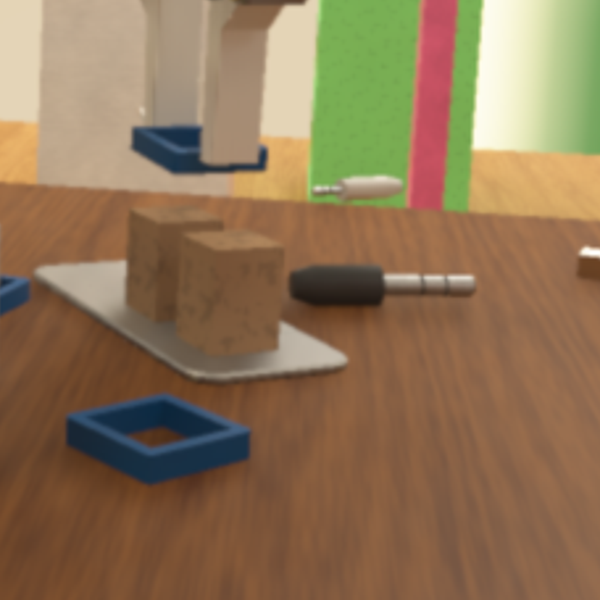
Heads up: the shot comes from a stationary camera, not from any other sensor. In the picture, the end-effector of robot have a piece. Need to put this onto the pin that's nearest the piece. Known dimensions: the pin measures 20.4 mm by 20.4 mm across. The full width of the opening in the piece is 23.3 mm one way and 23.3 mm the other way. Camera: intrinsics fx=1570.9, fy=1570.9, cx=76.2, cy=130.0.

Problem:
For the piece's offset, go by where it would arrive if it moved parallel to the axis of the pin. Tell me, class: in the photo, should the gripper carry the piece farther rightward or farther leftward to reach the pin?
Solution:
It should carry it farther leftward.
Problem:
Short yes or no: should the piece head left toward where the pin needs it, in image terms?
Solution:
Yes
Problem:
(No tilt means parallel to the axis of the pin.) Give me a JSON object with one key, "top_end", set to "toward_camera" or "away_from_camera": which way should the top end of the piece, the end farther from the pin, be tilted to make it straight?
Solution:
{"top_end": "away_from_camera"}
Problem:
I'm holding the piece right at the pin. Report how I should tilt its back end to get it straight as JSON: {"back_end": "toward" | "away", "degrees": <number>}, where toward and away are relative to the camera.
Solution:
{"back_end": "away", "degrees": 4.2}
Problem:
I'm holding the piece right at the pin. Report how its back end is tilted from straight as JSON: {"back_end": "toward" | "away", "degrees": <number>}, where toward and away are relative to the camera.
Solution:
{"back_end": "toward", "degrees": 4.2}
